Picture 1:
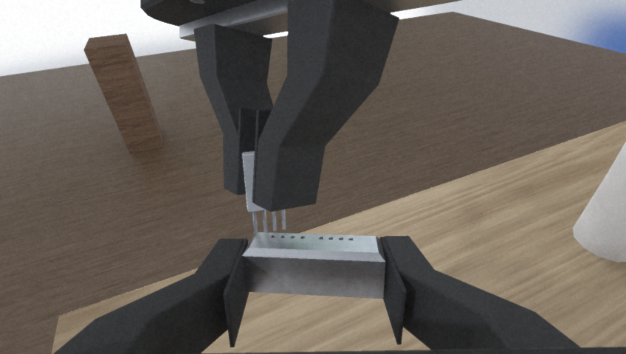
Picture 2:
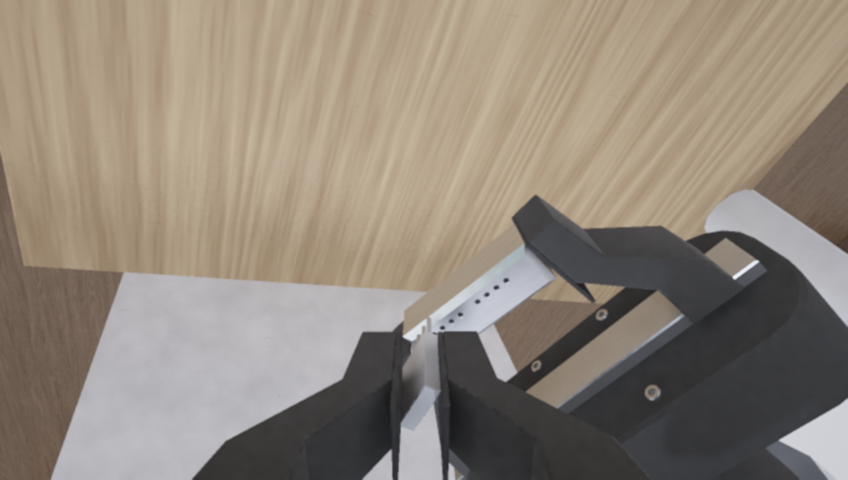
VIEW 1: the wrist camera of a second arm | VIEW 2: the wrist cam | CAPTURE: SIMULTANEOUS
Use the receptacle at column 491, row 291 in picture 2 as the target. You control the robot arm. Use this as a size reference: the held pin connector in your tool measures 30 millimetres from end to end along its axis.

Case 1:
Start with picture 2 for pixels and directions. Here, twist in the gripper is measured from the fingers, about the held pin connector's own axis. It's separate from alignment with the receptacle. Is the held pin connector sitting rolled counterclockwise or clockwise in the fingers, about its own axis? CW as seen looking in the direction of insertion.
Clockwise
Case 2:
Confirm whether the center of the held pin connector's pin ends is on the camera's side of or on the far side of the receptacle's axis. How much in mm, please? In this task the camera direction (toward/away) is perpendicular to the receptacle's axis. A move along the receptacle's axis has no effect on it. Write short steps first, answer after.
Picture 2: tip at x=421, y=331, receptacle at x=491, y=291
Picture 1: tip at x=270, y=230, receptacle at x=336, y=238
Let g be the gap along the axis, d the offset away from picture 2's camera, and s the offset to the right in picture 2
s ≈ -22.2 mm
In picture 2 it looks 6.2 mm out along the axis: 0.55 g + 0.82 d + 0.13 s = 6.2
In picture 1 it looks 2.2 mm out along the axis: 0.89 g - 0.38 d - 0.27 s = 2.2
Solving: g = 0.4 mm, d = 10.8 mm
Answer: 10.8 mm to the far side
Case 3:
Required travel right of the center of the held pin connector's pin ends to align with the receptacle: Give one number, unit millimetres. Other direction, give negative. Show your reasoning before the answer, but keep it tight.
Tip at x=421, y=331, receptacle at x=491, y=291
Gap along the axis ≈ 0.2 mm
Pushed straight in, it lands at x=421, y=331
Its miss has a component of 75.2 px left
Scale that way ≈ 3.4 px/mm
Offset = 75.2 / 3.4 = 22.1 mm
Answer: 22.1
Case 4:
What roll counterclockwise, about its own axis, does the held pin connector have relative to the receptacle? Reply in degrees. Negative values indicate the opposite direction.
21
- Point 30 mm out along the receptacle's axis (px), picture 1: x=336, y=155
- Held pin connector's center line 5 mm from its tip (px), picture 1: x=269, y=218
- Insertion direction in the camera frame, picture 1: [0.01, 0.96, 0.29]
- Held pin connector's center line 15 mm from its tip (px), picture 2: x=420, y=366
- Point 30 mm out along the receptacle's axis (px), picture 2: x=511, y=362
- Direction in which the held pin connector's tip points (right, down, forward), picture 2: [0.01, -0.44, 0.90]
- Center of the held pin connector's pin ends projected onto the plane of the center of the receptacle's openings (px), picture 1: x=270, y=231
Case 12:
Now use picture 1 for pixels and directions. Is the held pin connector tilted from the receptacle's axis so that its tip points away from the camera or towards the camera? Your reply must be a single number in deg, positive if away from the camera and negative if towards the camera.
-1
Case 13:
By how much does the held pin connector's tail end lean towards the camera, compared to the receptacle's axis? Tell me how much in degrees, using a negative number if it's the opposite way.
-1
